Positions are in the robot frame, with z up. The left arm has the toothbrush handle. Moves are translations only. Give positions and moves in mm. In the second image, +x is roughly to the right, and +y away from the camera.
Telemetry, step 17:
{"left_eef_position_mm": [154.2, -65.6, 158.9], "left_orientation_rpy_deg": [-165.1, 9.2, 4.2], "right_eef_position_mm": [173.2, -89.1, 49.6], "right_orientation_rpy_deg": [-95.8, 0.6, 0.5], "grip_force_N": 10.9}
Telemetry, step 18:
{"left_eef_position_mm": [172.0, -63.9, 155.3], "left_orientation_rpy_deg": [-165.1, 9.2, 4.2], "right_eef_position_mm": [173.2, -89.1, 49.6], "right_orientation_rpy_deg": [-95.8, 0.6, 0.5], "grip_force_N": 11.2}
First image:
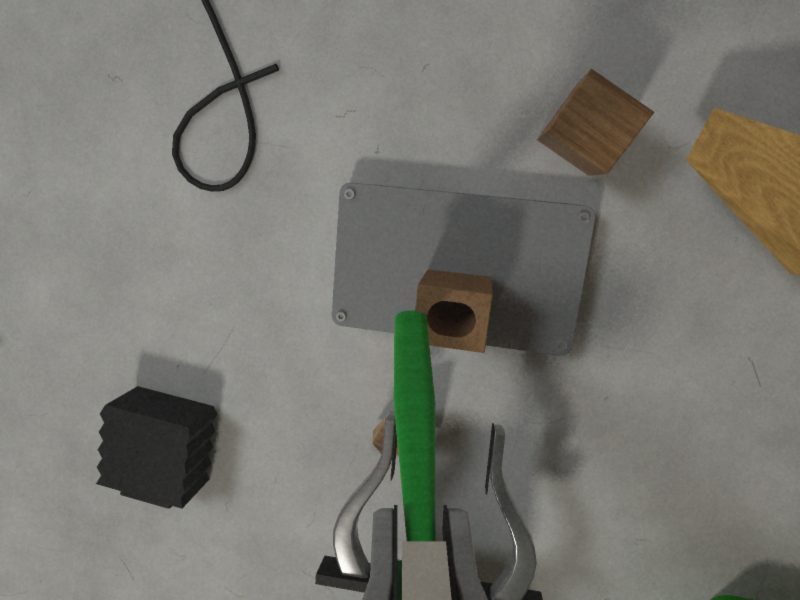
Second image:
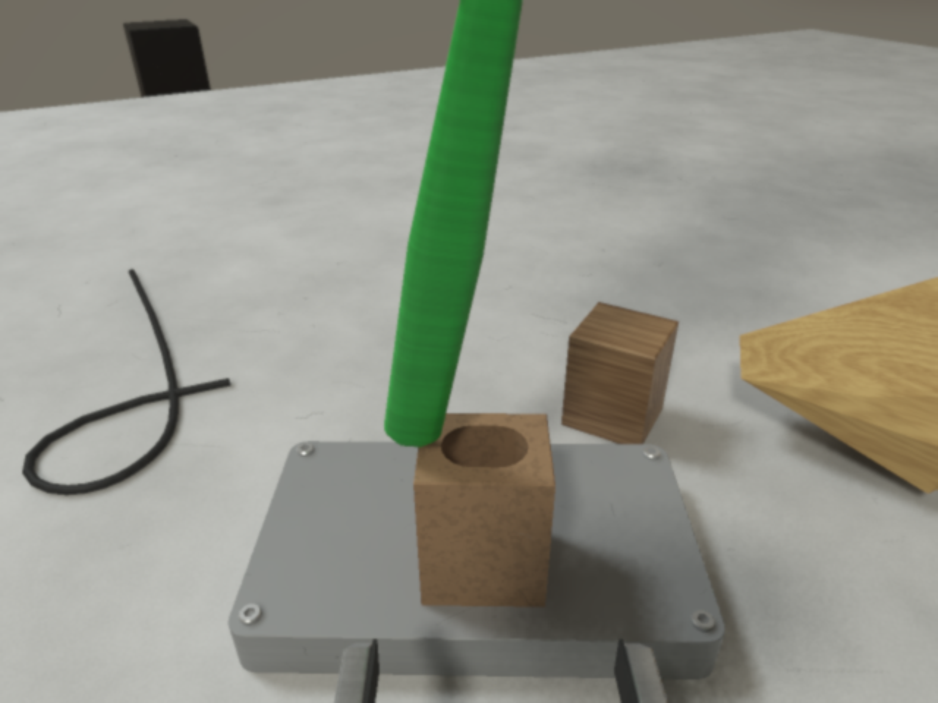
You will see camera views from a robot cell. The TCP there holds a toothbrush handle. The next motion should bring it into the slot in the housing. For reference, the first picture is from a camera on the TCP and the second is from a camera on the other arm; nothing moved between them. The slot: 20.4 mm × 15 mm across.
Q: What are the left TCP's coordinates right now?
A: [172.0, -63.9, 155.3]
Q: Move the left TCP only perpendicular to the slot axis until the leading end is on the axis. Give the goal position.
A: [189.0, -64.0, 155.3]
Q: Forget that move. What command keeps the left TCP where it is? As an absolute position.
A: [172.0, -63.9, 155.3]
